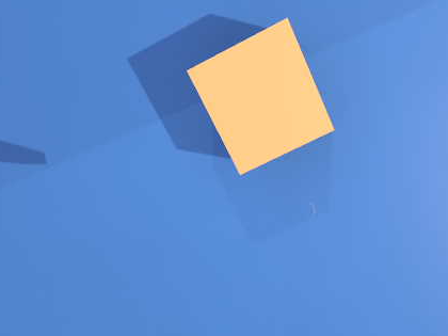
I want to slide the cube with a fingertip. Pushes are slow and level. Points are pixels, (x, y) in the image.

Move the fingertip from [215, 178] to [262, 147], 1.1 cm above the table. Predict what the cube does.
It slides, and turns counterclockwise by about 25° (seen from above).

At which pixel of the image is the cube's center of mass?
[268, 101]

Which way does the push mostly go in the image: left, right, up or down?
right
